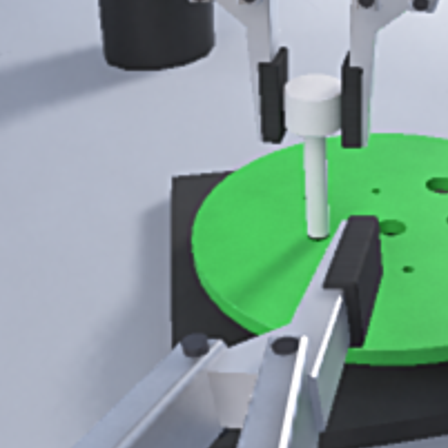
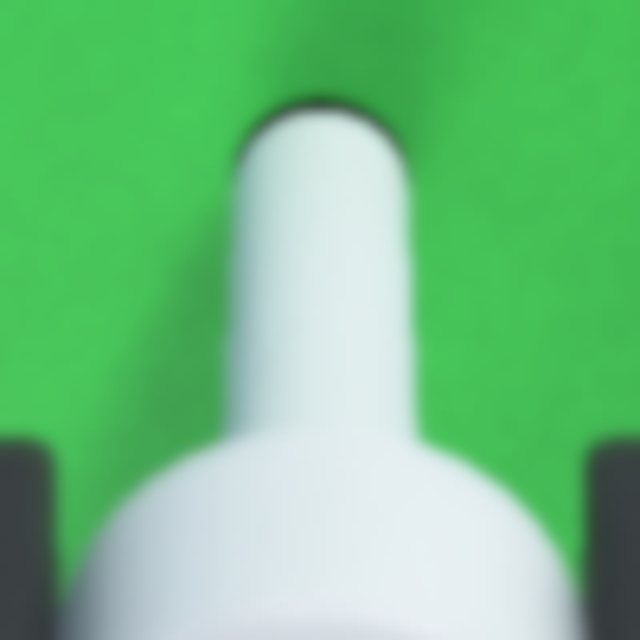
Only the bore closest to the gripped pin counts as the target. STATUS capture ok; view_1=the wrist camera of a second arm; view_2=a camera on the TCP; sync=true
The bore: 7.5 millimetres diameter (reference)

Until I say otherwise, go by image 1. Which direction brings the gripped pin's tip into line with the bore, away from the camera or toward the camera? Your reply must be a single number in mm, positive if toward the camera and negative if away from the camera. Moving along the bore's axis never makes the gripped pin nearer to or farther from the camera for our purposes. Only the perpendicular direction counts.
0.0
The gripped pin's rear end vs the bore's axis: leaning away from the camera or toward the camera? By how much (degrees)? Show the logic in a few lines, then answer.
If it were straight, the gripped pin would be seen about 57° from end-on
It's seen about 55° from end-on
Its rear end leans 57 - 55 = 2° toward the camera, so its tip points away from the camera
=> toward, 2°
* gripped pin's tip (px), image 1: (318, 231)
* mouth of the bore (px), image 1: (318, 235)
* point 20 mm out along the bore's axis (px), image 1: (316, 183)
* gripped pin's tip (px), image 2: (320, 193)
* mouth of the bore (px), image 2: (320, 180)
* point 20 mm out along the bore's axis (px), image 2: (320, 365)
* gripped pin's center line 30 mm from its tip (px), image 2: (320, 517)
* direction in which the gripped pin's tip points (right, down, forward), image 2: [0.00, -0.46, 0.89]
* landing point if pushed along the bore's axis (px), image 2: (320, 180)
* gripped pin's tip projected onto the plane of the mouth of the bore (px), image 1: (318, 235)
